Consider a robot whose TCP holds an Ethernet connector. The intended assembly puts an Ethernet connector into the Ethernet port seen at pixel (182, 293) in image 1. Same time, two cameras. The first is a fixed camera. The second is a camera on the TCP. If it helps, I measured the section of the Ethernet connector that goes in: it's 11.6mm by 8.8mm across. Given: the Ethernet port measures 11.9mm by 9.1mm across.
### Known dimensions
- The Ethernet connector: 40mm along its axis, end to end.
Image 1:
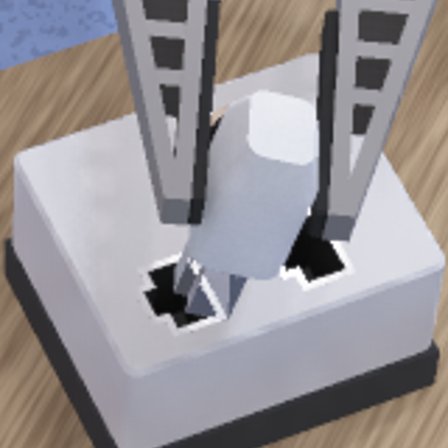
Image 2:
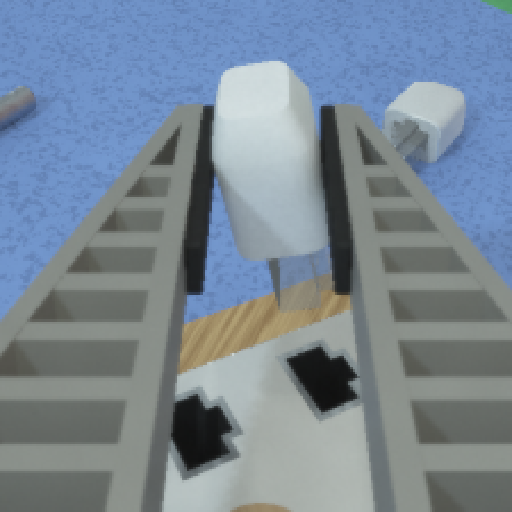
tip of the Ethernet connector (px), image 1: (208, 288)
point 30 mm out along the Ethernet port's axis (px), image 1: (190, 181)
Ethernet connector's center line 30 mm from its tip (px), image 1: (263, 168)
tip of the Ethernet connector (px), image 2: (299, 283)
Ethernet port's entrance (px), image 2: (321, 378)
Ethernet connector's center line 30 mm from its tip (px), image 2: (266, 141)
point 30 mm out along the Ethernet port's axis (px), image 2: (334, 232)
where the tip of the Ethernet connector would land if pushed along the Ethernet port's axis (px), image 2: (295, 341)
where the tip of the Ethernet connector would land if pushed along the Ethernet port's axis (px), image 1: (204, 335)
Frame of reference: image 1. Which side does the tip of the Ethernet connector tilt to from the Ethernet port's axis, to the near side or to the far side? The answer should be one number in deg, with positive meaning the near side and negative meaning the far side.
+4
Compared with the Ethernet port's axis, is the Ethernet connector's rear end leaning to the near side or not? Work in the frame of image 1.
no
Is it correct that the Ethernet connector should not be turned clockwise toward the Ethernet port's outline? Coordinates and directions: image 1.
Yes
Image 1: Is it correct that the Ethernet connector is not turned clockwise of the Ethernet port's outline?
No
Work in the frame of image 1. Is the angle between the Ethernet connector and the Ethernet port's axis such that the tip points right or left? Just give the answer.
left
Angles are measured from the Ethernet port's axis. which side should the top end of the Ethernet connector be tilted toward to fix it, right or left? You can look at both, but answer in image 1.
left
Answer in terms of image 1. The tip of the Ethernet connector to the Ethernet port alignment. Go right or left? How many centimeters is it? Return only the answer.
left, 0.40 cm
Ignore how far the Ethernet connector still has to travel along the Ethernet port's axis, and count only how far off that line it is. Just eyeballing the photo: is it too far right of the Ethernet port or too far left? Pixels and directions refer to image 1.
It's too far right.
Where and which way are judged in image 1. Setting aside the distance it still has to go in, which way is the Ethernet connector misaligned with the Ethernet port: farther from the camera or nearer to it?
Nearer
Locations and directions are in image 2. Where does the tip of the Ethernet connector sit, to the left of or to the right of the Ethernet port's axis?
left
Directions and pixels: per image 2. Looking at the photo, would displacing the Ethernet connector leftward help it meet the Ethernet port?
No
